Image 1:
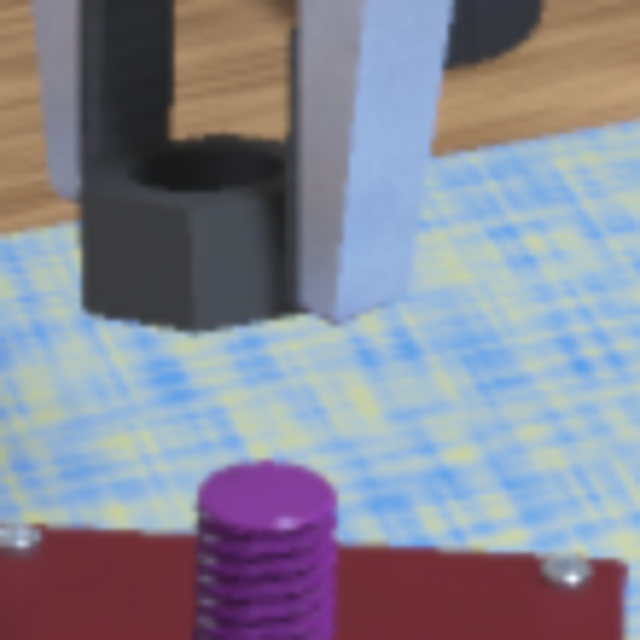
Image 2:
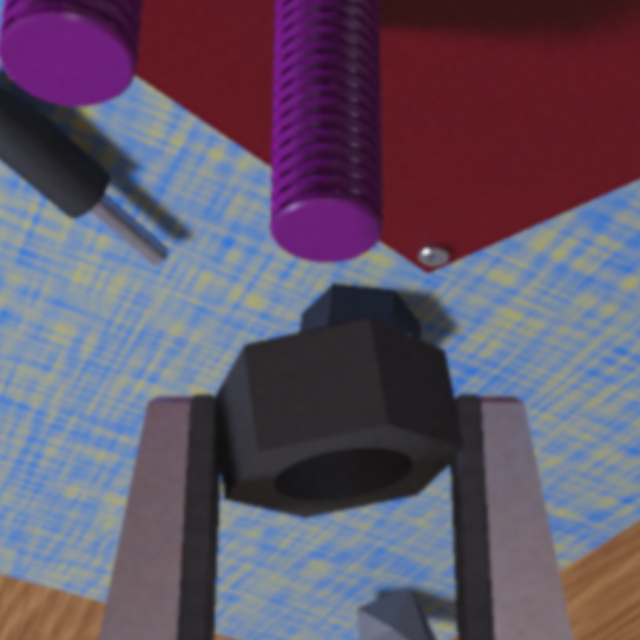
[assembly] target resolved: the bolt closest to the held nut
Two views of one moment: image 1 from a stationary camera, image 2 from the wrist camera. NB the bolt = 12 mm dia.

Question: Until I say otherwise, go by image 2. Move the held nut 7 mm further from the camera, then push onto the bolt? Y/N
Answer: No. Tilt the held nut's back end 9° to the left and 3° nearer to the camera, pivoting on its leading end. Then make that move, and slide it straight on.
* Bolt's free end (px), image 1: (267, 491)
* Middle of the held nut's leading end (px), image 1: (211, 293)
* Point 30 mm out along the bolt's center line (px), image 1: (274, 153)
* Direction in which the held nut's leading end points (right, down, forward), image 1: [0.04, 0.99, 0.14]
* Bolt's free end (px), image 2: (326, 234)
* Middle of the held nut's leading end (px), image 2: (326, 373)
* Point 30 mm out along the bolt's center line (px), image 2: (325, 502)
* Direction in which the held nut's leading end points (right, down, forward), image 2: [-0.15, -0.92, 0.36]
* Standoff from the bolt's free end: 20 mm
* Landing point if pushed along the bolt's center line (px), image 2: (327, 196)
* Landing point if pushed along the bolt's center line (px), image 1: (207, 515)
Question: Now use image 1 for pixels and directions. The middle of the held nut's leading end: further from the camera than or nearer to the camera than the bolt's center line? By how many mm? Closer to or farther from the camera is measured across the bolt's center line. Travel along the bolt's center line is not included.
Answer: 4 mm nearer
